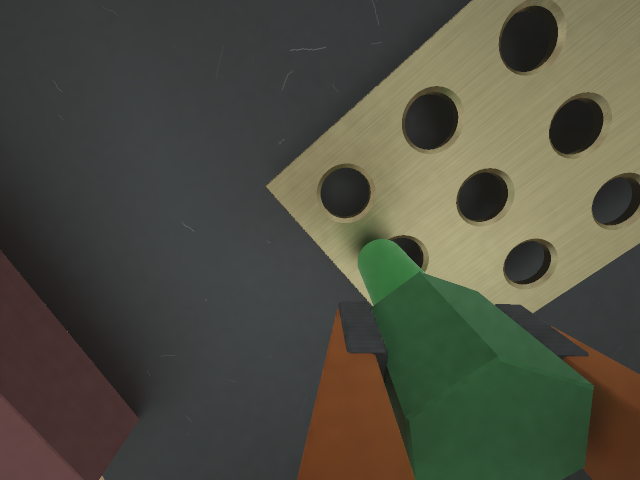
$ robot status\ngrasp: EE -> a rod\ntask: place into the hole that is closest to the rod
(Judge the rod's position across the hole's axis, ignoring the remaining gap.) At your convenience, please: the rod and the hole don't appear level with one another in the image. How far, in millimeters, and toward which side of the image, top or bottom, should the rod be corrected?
Toward the bottom, 3.5 mm
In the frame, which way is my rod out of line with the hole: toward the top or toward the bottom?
top
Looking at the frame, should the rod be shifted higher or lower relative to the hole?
Lower
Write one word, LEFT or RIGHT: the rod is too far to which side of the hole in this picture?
LEFT
